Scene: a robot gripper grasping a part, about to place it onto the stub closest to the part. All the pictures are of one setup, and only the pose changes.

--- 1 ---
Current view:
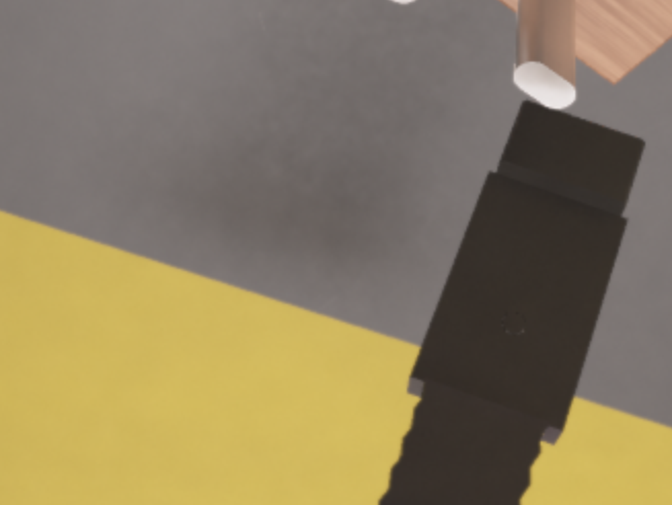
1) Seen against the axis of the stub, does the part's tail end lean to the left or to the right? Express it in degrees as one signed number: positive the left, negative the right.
15.2
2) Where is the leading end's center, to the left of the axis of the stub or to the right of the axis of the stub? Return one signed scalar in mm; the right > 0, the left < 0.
5
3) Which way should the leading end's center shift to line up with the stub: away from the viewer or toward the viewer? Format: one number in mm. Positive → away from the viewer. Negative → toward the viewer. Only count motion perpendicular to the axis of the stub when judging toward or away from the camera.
1

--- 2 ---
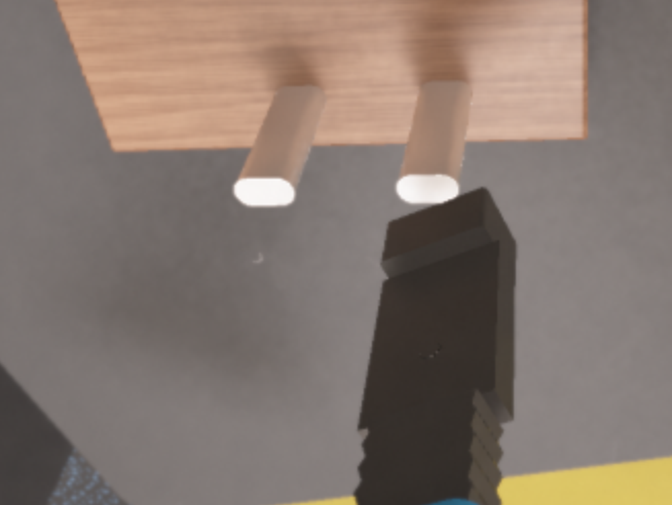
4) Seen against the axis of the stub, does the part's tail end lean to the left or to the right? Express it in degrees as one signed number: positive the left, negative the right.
-1.8
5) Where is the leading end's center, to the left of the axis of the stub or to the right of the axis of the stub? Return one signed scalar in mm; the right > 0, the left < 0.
5
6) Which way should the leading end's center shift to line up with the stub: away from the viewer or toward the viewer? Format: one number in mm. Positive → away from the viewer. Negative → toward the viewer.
2
